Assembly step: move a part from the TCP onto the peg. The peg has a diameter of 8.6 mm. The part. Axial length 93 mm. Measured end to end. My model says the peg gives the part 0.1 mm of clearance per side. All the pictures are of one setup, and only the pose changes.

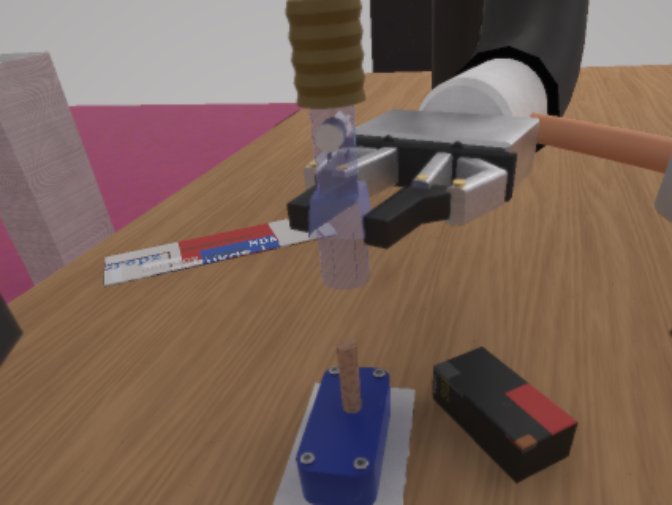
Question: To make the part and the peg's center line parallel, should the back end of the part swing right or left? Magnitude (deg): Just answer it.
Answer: 0 deg
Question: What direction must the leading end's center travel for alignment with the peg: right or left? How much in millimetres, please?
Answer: Left, 2.2 mm
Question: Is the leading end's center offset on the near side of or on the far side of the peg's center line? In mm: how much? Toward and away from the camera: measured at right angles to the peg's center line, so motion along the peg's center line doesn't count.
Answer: Far side, 7.6 mm
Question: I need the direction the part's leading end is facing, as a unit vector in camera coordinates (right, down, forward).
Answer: [0.07, 0.80, 0.59]

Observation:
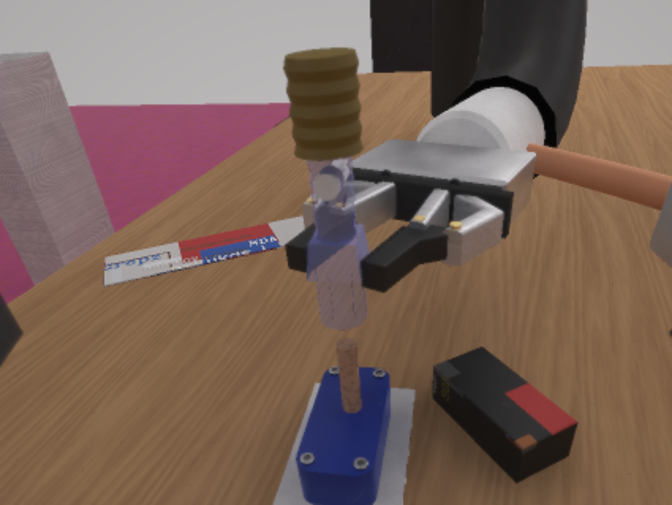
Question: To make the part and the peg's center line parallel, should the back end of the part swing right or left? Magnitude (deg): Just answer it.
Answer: 0 deg
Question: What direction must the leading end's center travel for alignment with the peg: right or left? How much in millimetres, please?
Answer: 0.0 mm
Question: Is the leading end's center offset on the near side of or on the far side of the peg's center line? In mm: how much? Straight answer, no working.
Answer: 0.0 mm
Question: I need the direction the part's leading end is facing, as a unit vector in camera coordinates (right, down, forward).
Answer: [0.07, 0.80, 0.59]

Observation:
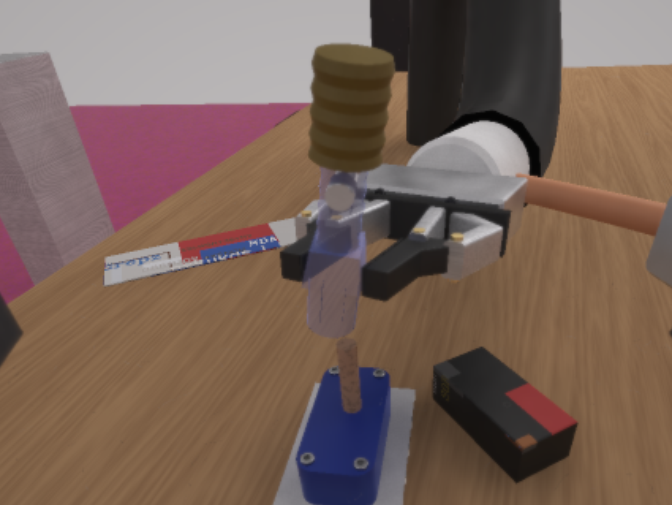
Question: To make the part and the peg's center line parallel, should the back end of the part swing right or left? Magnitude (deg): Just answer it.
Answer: Left, 9 deg
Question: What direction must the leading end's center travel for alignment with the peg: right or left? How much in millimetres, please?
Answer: Right, 5.3 mm
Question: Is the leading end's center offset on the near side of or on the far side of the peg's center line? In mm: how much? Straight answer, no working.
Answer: Near side, 7.2 mm
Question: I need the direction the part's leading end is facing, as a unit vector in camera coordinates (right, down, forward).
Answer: [-0.09, 0.74, 0.67]

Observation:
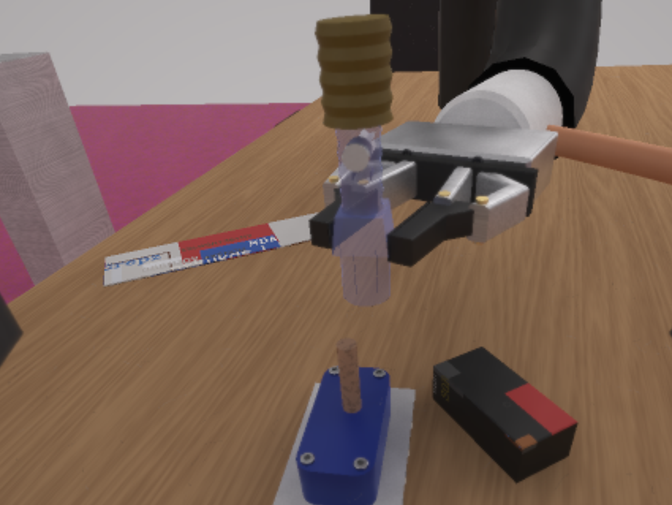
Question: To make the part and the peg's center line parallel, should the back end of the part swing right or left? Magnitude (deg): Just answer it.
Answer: 0 deg
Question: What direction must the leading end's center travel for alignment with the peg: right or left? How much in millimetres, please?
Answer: Left, 9.9 mm
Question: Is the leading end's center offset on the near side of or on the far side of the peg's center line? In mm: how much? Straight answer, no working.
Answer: Far side, 3.5 mm
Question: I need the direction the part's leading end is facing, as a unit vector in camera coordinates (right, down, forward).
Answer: [0.07, 0.80, 0.60]

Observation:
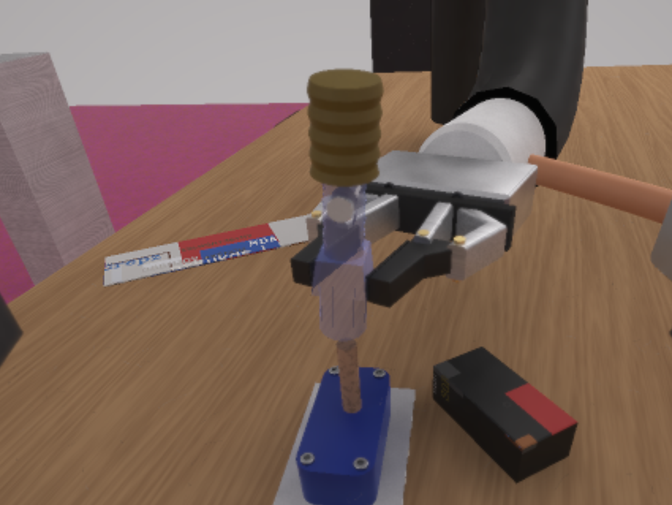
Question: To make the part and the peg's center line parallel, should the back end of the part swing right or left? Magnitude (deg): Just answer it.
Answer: Left, 5 deg
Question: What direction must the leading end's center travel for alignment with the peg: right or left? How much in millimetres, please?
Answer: Right, 0.7 mm
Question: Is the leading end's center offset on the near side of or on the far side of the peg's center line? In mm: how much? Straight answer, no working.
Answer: Far side, 1.1 mm
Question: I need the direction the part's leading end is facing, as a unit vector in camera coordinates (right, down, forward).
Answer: [-0.01, 0.75, 0.66]

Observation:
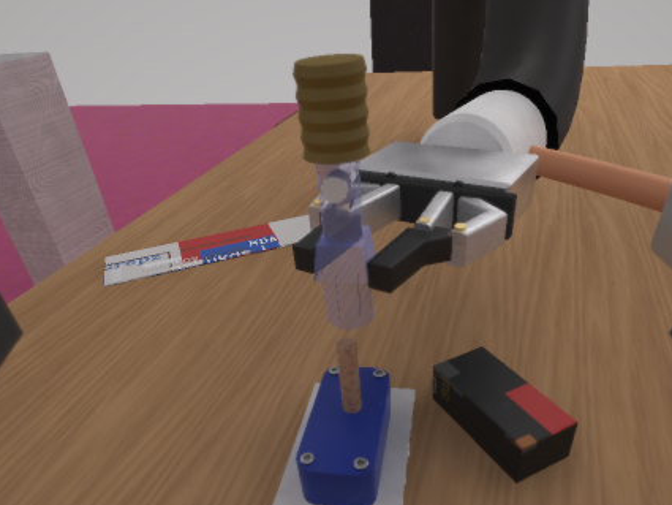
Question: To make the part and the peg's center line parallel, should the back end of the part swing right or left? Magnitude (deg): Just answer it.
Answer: 0 deg
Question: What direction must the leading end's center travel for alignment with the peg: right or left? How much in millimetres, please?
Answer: Left, 2.5 mm
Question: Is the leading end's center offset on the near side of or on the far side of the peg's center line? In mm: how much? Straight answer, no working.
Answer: Far side, 2.9 mm
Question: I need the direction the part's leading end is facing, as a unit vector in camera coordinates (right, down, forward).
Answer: [0.07, 0.80, 0.59]

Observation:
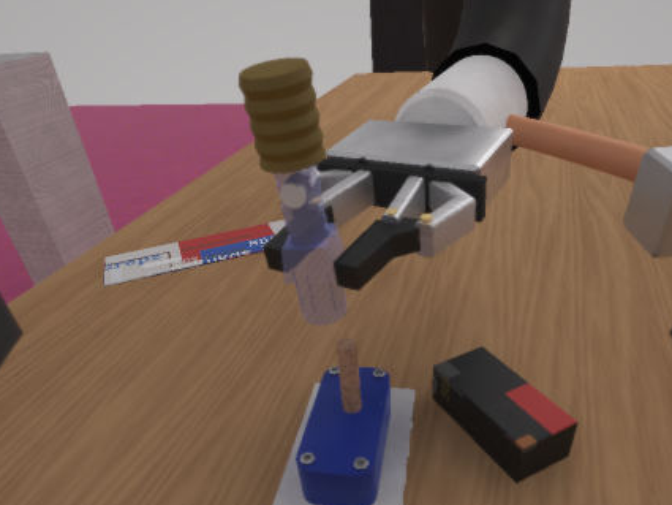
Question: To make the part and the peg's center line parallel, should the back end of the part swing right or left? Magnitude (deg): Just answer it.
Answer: Right, 4 deg
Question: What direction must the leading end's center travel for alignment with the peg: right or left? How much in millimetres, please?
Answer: Right, 7.4 mm
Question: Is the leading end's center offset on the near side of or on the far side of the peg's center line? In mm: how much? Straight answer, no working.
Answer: Far side, 9.0 mm
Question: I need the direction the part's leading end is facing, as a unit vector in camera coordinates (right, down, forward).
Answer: [0.14, 0.74, 0.66]

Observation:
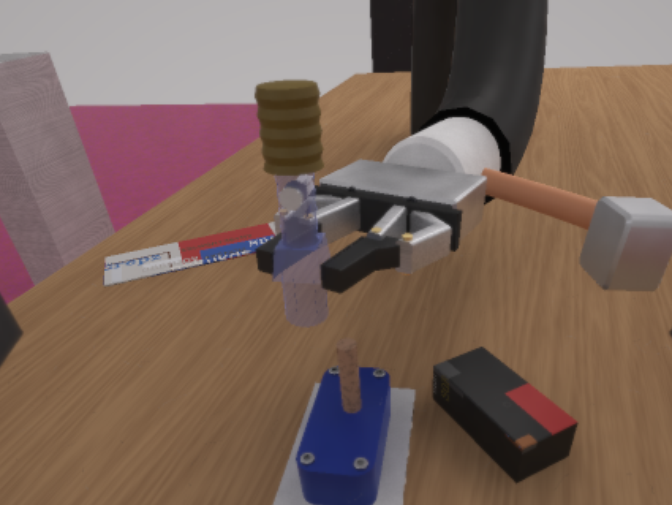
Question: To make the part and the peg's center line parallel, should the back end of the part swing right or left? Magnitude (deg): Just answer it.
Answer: Left, 2 deg
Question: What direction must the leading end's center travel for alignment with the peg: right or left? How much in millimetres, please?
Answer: Right, 15.4 mm
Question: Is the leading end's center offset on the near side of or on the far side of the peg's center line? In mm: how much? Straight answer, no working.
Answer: Far side, 21.0 mm
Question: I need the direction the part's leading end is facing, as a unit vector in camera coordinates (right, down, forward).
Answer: [0.03, 0.82, 0.57]
